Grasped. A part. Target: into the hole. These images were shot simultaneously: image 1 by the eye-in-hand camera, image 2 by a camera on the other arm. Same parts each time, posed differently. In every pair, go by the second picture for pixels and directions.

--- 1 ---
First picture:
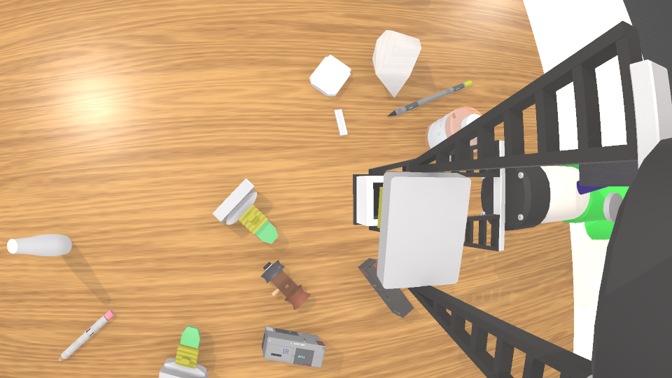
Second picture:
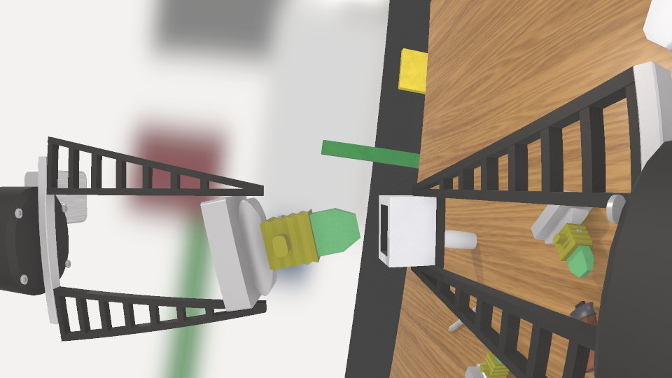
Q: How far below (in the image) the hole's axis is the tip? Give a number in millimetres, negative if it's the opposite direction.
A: -2.2
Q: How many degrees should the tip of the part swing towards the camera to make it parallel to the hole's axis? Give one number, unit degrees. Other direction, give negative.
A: -8
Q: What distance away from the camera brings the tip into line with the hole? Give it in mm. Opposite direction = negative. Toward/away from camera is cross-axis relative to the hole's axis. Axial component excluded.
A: -2.0
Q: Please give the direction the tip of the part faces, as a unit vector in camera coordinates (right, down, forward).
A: [0.98, -0.20, -0.01]

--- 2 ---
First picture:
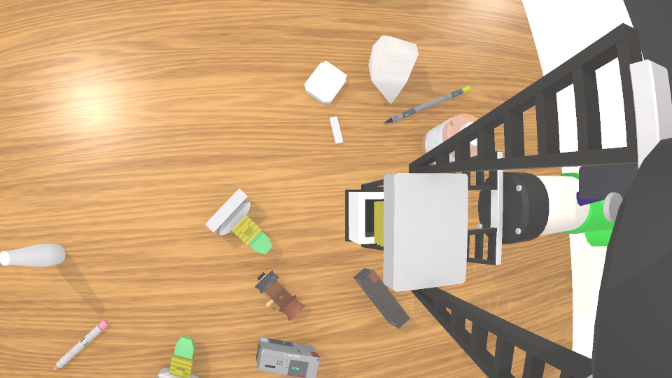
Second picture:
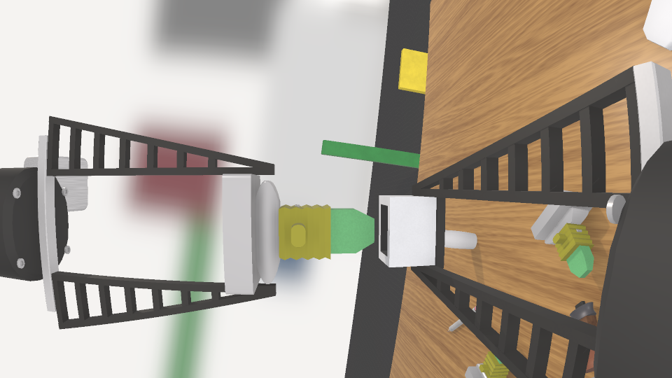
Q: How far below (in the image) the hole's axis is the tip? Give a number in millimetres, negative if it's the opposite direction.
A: 0.0
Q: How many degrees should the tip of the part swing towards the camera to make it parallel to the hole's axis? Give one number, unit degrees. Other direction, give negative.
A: 0
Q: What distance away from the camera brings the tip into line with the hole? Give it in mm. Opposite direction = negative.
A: 0.0
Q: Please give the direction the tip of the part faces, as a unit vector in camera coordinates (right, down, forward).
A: [0.99, 0.00, 0.10]

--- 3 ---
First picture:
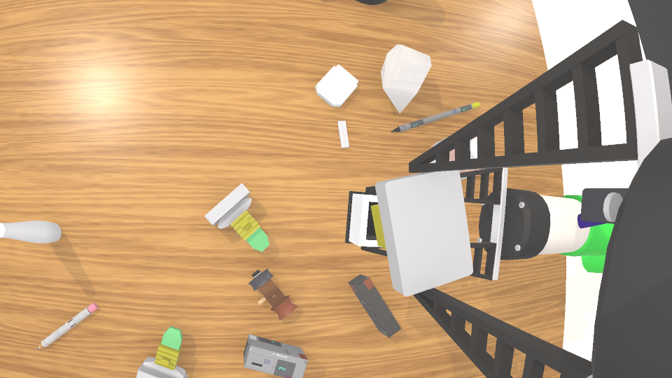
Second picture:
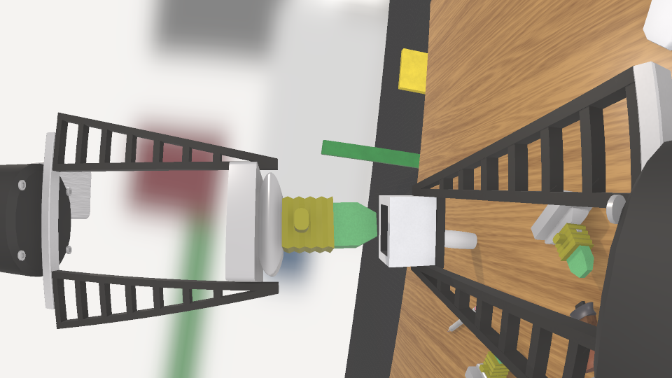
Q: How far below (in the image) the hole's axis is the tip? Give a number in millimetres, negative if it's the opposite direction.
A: -2.1
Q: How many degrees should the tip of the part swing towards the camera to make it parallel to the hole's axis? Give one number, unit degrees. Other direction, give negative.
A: 0
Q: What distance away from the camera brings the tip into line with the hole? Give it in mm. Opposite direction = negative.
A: -0.9
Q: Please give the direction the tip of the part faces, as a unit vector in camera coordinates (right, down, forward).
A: [0.99, 0.00, 0.10]

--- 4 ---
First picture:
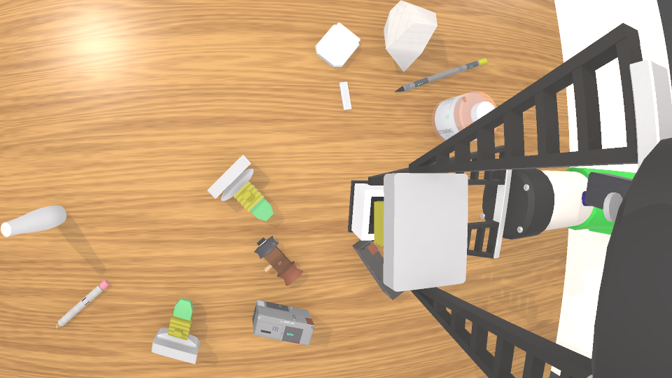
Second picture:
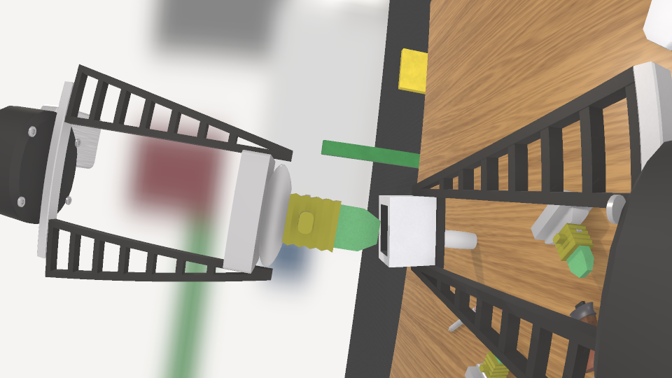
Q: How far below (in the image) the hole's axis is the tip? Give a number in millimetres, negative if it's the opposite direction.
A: 1.1
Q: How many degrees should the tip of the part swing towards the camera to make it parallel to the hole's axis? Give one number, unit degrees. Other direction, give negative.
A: 1
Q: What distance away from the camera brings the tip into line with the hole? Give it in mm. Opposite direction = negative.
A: -2.1
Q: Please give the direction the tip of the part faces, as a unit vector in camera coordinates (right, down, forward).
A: [0.98, 0.18, 0.10]

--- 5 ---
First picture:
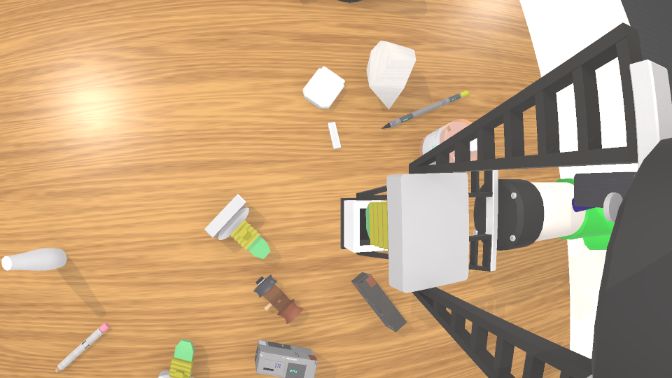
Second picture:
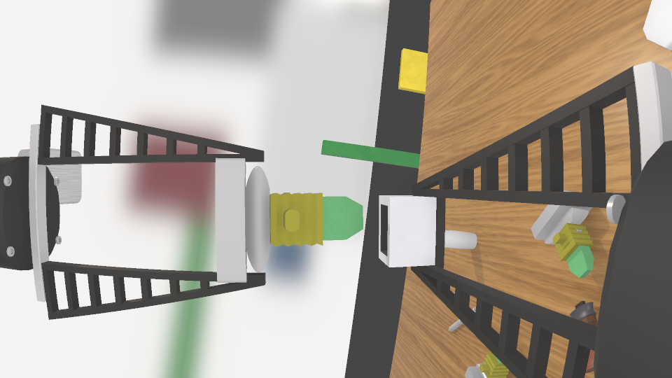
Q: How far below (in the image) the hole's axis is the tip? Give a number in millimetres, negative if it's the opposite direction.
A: -6.0
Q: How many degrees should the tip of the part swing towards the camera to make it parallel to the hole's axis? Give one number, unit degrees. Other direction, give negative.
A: 7
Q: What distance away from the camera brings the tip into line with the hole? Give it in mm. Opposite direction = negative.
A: -3.3
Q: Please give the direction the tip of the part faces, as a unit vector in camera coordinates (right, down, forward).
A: [0.97, 0.00, 0.23]
